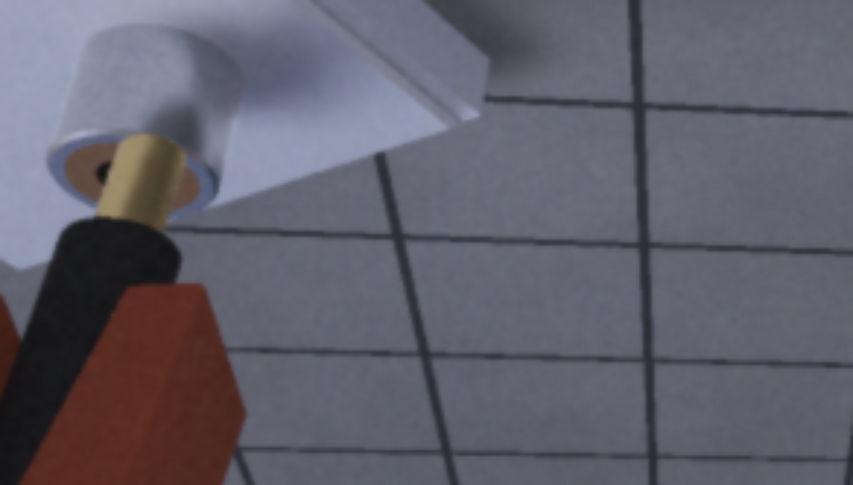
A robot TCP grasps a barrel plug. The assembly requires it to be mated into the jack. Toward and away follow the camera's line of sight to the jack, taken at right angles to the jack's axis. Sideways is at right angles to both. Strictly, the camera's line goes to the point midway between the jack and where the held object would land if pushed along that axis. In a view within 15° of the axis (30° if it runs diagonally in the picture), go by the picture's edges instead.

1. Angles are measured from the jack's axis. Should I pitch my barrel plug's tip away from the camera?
No.
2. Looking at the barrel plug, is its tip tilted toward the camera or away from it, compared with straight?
away
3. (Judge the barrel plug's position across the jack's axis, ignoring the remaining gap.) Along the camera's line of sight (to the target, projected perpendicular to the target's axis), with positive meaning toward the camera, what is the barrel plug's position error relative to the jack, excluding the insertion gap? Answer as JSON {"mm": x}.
{"mm": 8}
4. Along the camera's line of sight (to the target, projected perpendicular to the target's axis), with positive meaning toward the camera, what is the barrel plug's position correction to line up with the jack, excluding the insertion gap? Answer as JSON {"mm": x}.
{"mm": -8}
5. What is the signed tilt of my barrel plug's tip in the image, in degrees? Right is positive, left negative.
2°
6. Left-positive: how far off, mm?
-1 mm
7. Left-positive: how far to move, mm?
1 mm
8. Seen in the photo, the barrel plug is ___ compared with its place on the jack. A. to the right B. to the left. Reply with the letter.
A
